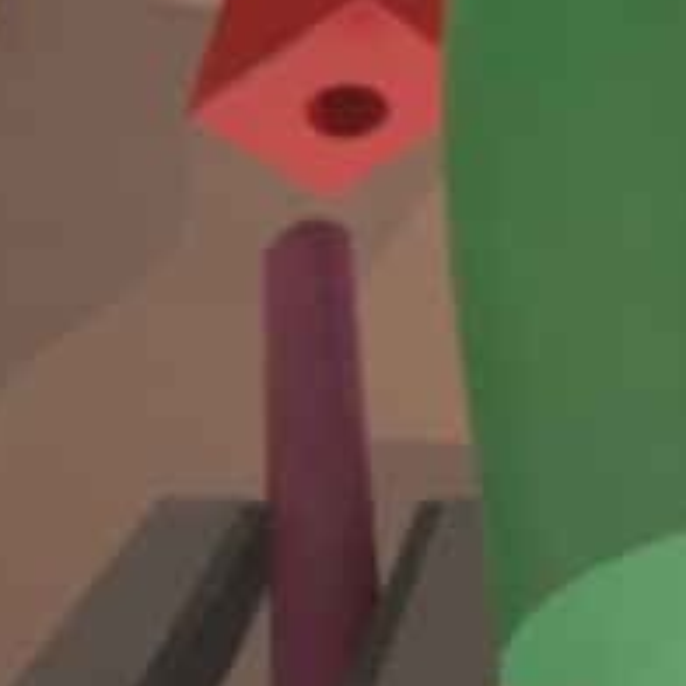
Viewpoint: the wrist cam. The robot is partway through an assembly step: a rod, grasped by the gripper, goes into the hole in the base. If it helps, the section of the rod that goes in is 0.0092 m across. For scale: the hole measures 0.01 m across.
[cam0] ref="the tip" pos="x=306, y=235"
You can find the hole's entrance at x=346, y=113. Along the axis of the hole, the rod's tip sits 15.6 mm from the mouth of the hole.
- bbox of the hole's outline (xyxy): [303, 85, 387, 140]
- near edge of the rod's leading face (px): x=309, y=219
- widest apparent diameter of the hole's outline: 84 px
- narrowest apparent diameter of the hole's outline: 54 px
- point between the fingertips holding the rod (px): x=345, y=544
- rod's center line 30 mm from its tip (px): x=322, y=547
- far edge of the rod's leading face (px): x=303, y=251
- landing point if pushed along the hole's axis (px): x=329, y=115
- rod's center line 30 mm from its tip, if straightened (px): x=244, y=558
